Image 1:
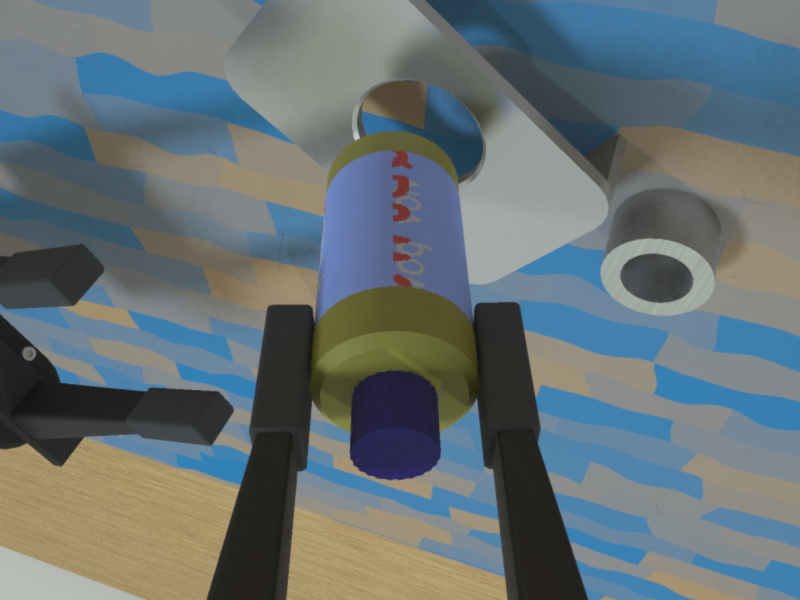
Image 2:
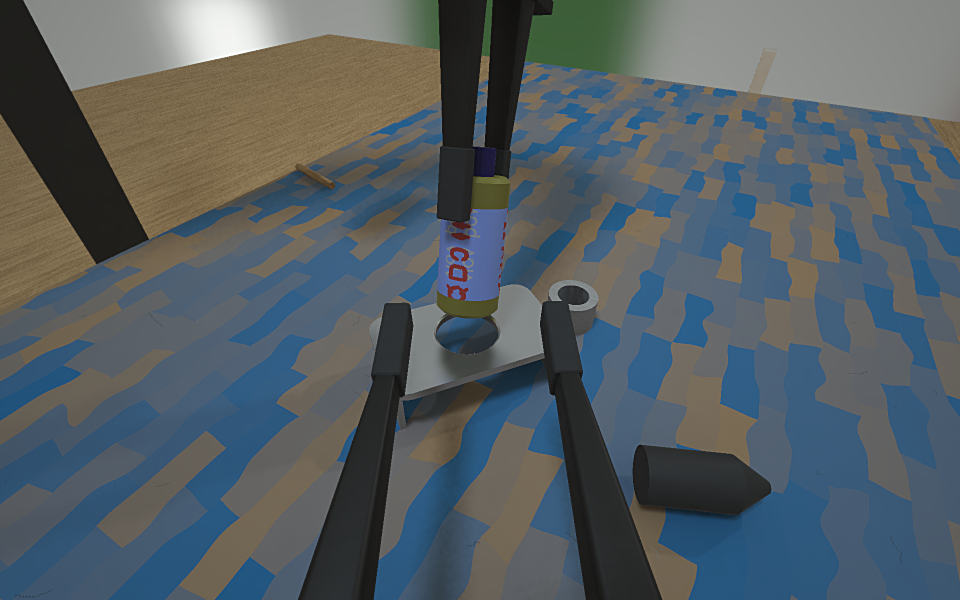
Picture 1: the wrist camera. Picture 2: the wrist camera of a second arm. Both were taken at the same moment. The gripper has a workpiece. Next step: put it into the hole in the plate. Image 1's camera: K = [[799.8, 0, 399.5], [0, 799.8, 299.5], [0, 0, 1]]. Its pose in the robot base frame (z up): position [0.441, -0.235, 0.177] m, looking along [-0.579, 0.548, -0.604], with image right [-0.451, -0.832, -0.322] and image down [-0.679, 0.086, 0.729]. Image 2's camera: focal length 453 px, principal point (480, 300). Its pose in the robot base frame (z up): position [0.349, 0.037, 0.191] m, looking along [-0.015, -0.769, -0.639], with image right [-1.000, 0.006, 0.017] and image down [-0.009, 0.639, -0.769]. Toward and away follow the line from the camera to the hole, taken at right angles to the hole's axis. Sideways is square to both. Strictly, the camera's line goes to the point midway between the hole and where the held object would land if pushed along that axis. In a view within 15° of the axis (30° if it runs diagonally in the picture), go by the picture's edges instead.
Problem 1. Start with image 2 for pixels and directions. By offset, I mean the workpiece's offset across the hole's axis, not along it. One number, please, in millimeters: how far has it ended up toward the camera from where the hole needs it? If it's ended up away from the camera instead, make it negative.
+1.2 mm
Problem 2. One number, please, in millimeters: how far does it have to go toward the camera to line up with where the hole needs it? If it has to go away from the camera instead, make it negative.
-1.2 mm
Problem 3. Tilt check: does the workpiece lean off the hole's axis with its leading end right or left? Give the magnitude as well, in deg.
Left, 4.3°
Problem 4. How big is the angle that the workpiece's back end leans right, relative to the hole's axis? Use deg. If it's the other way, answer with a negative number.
4.3
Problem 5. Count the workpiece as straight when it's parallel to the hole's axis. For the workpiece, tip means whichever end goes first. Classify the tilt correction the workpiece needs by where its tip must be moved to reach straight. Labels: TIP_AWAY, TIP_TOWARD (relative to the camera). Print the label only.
TIP_AWAY
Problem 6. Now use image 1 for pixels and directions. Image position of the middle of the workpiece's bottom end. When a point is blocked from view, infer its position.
(392, 182)
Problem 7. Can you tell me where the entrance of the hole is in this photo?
(417, 140)
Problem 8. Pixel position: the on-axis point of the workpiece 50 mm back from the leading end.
(394, 339)
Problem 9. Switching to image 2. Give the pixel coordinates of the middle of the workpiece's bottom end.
(466, 308)
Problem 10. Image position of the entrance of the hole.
(467, 330)
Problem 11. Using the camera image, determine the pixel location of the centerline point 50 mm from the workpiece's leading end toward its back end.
(474, 206)
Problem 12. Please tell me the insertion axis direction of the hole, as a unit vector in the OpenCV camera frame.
[-0.02, 0.77, 0.64]
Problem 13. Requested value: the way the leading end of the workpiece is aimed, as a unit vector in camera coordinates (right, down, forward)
[-0.08, 0.94, 0.33]
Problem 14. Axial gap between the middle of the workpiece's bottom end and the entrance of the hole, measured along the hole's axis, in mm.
15.9 mm
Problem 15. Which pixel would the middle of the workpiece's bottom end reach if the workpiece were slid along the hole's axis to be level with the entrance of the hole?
(467, 331)
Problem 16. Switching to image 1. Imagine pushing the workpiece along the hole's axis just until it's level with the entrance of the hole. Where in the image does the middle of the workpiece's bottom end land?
(413, 140)
